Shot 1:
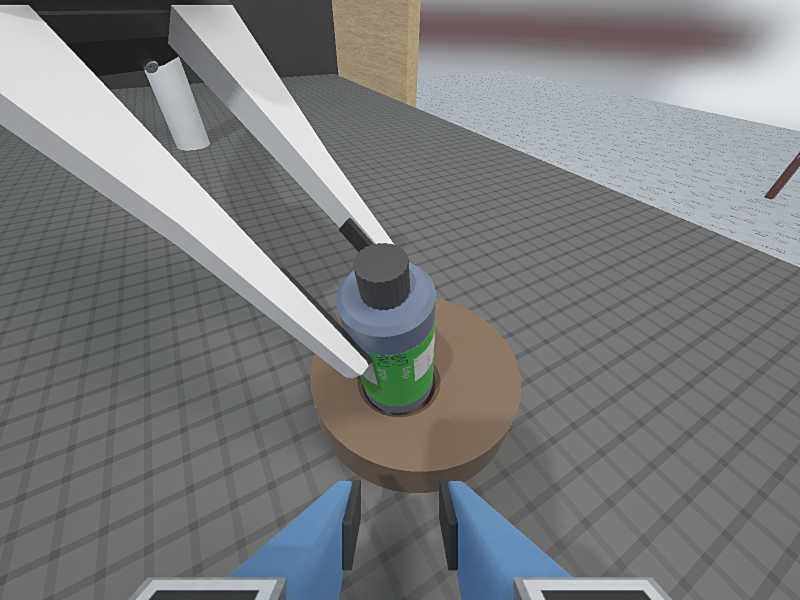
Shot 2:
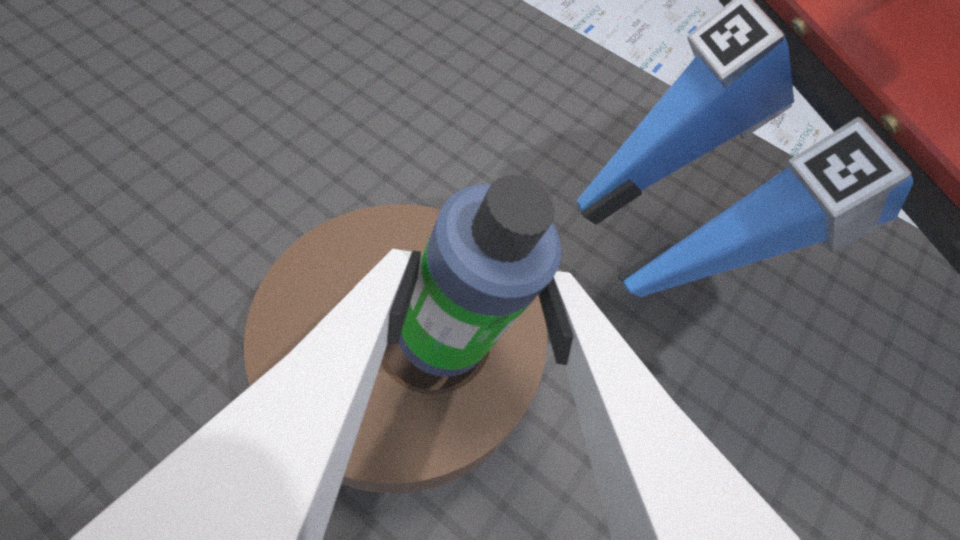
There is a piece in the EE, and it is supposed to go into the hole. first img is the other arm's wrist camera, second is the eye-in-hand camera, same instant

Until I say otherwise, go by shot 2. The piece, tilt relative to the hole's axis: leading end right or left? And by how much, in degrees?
Left, 10°
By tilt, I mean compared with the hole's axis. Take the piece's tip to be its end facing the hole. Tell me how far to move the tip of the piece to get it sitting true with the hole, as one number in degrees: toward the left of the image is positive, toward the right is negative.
-10°
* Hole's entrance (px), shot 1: [399, 378]
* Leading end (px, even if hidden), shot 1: [398, 380]
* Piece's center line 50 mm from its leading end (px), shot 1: [388, 314]
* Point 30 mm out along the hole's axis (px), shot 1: [400, 334]
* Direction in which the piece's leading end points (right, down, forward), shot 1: [0.06, 0.62, 0.78]
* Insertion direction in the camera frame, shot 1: [-0.02, 0.74, 0.67]
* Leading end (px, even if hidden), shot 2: [441, 332]
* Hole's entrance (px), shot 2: [433, 337]
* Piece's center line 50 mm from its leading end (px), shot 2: [487, 259]
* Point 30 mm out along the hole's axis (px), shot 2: [437, 296]
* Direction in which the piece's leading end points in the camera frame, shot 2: [-0.28, 0.46, 0.84]
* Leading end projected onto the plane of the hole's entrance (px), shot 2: [441, 335]
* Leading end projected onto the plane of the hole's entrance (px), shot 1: [398, 383]
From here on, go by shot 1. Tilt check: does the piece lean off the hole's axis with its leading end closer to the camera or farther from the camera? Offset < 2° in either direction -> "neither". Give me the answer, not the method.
Farther
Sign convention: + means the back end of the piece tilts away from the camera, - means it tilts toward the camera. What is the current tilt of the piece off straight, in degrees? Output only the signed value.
-9
